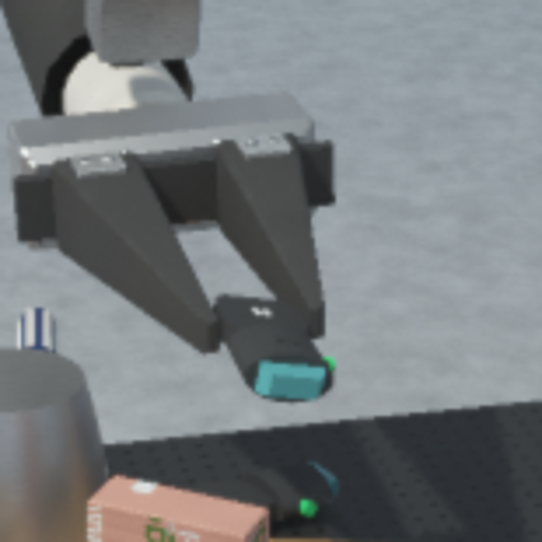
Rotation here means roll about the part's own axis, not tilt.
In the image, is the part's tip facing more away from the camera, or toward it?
Toward

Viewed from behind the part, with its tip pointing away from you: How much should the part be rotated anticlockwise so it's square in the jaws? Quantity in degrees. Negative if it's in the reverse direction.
-14

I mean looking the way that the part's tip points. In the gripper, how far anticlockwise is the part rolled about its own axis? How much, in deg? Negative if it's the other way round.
14
